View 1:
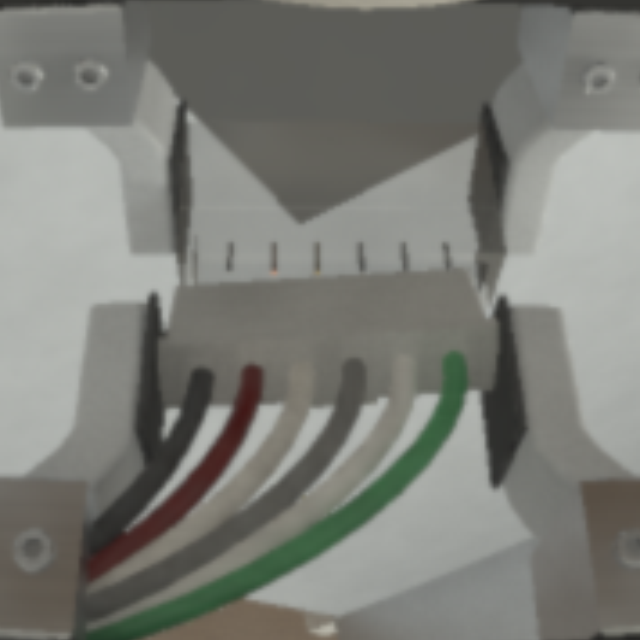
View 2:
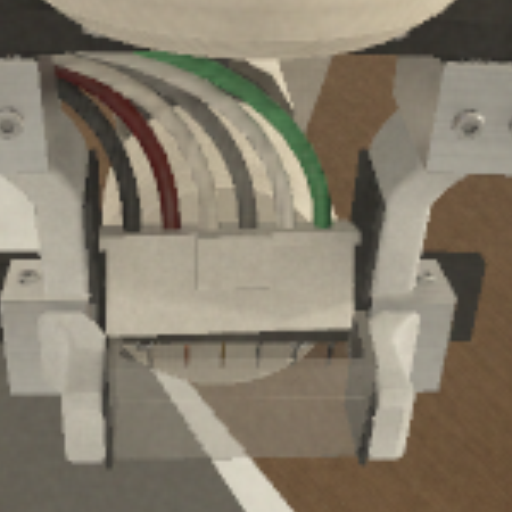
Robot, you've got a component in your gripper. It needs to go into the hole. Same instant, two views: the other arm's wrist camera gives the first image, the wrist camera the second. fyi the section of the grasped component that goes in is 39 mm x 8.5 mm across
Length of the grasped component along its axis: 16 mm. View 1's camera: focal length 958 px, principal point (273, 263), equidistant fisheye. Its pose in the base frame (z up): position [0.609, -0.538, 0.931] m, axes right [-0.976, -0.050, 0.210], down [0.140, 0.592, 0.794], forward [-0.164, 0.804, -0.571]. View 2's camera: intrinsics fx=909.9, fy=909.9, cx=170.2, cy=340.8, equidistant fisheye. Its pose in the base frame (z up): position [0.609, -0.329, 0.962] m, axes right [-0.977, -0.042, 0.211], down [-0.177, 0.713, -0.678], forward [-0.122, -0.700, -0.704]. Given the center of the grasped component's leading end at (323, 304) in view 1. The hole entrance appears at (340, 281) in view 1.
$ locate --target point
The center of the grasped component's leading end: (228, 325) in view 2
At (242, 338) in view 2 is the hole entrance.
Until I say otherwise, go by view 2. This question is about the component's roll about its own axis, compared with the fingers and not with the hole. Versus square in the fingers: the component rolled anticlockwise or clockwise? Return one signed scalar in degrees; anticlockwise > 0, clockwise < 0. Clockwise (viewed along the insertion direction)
4
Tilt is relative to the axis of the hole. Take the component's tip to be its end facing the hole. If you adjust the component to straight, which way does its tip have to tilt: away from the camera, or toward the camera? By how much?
Away from the camera, 27 degrees
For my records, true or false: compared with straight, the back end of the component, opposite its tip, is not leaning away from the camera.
False
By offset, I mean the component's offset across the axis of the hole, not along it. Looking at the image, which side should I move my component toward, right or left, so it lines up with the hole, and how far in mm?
Right, 2.4 mm
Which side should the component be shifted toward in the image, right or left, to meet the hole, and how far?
Right, 2.4 mm
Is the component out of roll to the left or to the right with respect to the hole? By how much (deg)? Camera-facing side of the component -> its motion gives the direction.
4 degrees right
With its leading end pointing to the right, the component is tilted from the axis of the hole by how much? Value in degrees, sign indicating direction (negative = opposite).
3
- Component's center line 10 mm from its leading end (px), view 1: (326, 343)
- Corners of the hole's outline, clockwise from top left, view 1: (191, 261), (490, 261), (478, 300), (196, 300)
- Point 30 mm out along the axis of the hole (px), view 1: (349, 489)
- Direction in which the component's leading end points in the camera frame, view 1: [0.01, -0.45, 0.89]
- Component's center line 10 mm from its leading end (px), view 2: (228, 264)
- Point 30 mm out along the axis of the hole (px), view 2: (253, 189)
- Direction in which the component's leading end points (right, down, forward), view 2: [0.01, 0.95, 0.32]
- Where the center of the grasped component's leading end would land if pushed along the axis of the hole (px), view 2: (227, 340)
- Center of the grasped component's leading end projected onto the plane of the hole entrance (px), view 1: (322, 283)
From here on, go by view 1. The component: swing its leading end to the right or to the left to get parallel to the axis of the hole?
Right
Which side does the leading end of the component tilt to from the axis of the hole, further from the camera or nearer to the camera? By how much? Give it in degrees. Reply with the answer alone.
27 degrees further
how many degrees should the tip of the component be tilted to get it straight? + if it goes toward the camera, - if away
+27°
